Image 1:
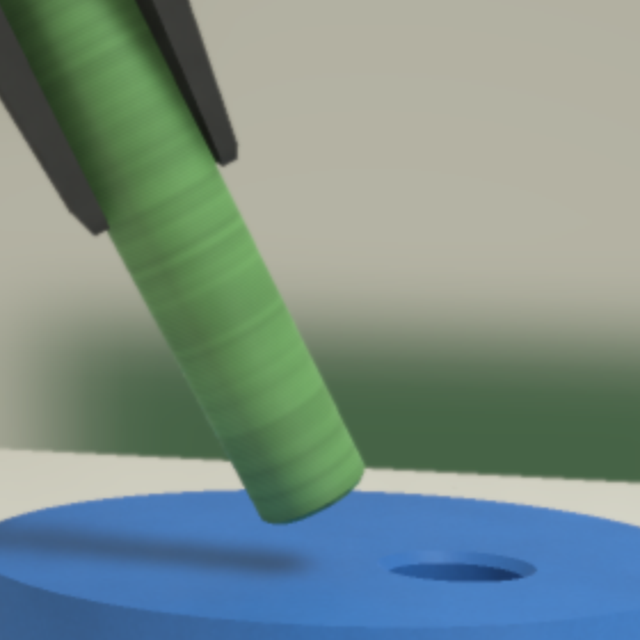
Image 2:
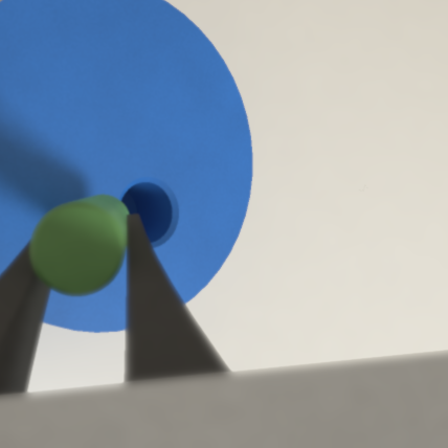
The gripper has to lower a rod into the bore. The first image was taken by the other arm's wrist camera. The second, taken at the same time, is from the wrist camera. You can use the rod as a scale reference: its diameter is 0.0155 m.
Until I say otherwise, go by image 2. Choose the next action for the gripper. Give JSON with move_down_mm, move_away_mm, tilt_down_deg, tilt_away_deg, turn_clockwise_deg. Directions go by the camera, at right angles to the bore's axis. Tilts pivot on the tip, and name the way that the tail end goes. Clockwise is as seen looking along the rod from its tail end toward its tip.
{"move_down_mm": -2.1, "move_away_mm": 21.0, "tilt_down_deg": -3, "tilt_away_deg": 29, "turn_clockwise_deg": 0}
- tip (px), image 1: [315, 497]
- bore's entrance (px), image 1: [456, 565]
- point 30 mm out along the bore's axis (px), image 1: [468, 345]
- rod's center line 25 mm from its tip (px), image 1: [227, 326]
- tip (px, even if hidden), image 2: [102, 221]
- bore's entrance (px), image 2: [148, 212]
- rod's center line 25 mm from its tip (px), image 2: [97, 227]
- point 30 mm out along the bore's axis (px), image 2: [202, 209]
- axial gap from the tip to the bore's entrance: 10.0 mm
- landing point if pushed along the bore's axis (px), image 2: [87, 222]
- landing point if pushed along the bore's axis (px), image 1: [313, 571]
